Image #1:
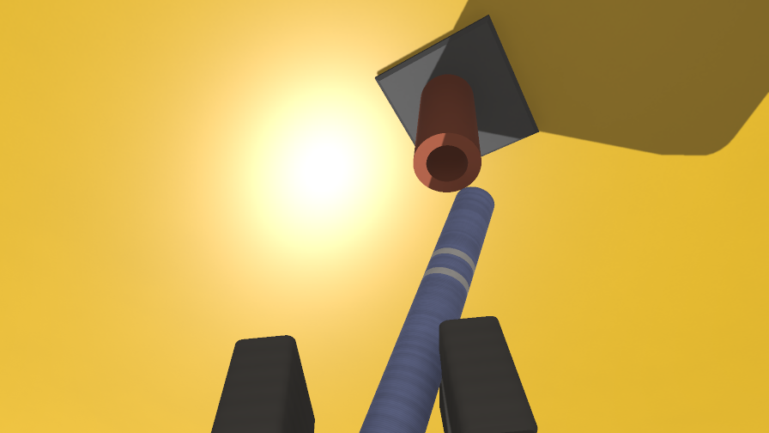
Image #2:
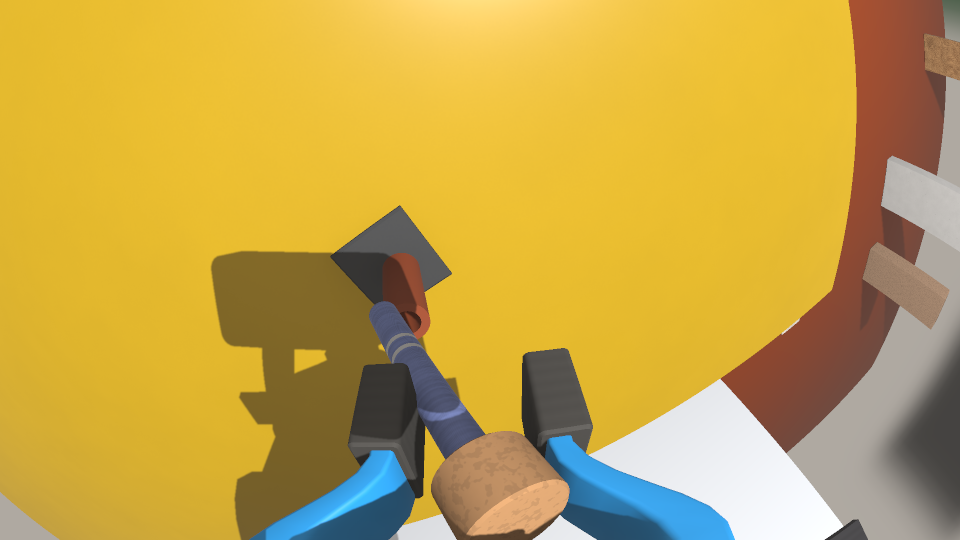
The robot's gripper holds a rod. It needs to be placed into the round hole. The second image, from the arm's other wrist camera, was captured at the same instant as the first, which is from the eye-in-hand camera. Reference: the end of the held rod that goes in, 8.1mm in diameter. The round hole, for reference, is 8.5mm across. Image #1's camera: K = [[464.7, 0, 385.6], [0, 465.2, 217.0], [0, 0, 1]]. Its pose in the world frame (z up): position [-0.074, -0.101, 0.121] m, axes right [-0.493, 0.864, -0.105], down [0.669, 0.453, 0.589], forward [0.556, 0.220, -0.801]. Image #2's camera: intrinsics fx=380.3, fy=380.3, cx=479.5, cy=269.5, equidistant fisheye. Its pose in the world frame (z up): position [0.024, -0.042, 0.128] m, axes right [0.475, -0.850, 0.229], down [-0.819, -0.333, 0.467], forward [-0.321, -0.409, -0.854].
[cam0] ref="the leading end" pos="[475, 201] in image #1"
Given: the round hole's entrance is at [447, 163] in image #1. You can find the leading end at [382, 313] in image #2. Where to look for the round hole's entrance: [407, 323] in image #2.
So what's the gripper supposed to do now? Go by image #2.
Swing the rod's rear end 14° left and 7° away from the camera, pivoting on its leading end. Move the rod 6.7 mm right and 6.1 mm away from the camera. Then guide it straight in.
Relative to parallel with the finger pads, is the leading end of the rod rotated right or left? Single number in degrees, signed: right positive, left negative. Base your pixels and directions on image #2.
-25
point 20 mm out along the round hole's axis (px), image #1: [447, 222]
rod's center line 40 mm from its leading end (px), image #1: [415, 367]
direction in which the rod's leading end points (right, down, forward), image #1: [0.35, -0.63, 0.69]
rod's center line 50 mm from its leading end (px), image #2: [458, 436]
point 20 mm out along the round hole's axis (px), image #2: [413, 369]
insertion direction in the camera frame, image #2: [-0.23, -0.47, 0.85]
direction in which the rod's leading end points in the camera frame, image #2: [-0.46, -0.33, 0.82]
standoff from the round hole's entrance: 3.3 mm
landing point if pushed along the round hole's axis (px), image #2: [382, 307]
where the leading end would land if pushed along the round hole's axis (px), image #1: [474, 192]
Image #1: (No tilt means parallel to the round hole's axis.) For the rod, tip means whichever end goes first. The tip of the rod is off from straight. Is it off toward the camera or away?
toward
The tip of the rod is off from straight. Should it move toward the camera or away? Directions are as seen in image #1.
away
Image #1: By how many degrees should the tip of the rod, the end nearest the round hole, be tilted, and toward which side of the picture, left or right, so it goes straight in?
15° to the left
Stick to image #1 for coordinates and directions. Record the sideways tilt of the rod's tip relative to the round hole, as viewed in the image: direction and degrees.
Right, 15°
